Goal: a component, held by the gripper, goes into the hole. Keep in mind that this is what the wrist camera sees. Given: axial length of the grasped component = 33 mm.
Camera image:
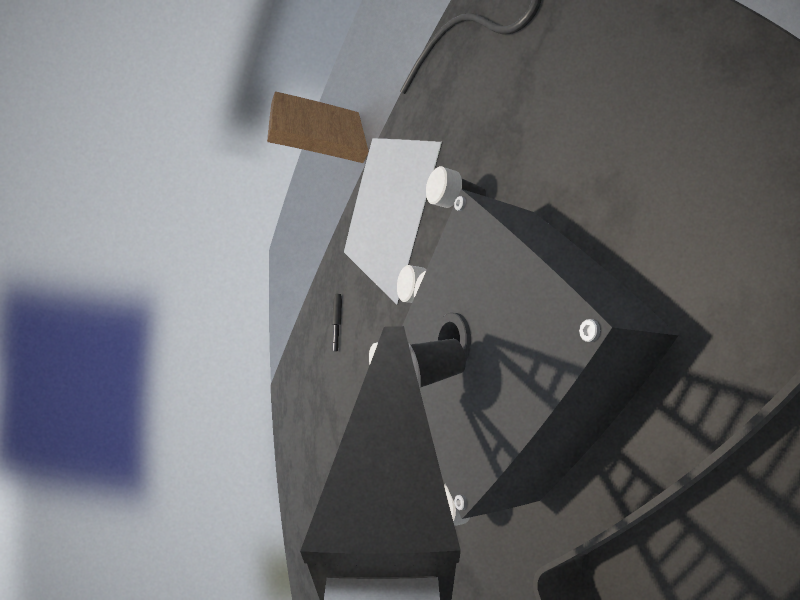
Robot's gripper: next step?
Swing the component's back end 15 degrees up in the image and 7 degrees closer to the camera, pivoting on its tip. Move the component 5.6 mm up in the image and 15.4 mm farther from the camera. Then push it straight in.
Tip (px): (456, 356)
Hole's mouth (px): (448, 341)
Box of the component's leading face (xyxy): [448, 338, 465, 373]
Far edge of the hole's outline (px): (437, 341)
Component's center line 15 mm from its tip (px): (422, 364)
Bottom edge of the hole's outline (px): (447, 362)
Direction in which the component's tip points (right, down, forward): [0.92, -0.16, 0.35]
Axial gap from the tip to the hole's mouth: 5.8 mm
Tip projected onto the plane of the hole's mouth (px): (468, 356)
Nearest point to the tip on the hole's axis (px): (437, 341)
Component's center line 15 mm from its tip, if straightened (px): (424, 354)
